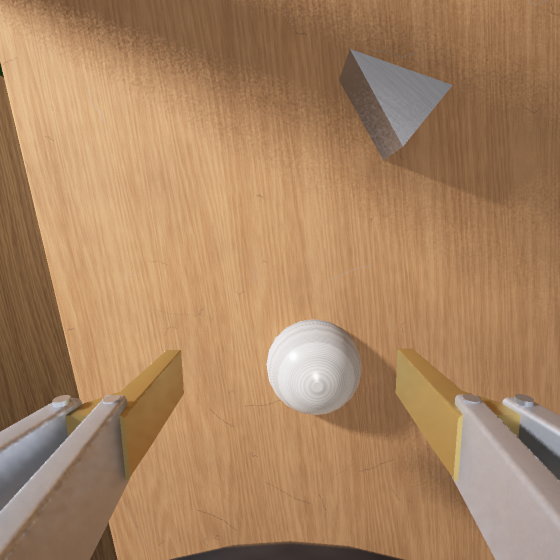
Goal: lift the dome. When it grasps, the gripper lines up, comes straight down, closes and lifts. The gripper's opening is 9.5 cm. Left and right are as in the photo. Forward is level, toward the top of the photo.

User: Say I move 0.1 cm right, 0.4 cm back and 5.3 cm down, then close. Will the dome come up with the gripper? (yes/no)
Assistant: no

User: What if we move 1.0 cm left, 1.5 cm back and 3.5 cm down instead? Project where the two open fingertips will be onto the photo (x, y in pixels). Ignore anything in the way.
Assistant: (185, 369) and (355, 368)

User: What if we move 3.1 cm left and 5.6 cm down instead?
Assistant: (161, 332) and (314, 331)

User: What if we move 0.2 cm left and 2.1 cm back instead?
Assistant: (179, 414) and (389, 414)

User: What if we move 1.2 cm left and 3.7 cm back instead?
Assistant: (160, 447) and (365, 447)

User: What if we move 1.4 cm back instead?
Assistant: (184, 401) and (394, 401)

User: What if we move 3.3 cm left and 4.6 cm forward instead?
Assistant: (100, 271) and (322, 268)

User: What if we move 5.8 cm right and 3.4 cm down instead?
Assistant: (308, 346) and (484, 345)

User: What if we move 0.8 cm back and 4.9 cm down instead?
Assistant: (209, 350) and (368, 349)
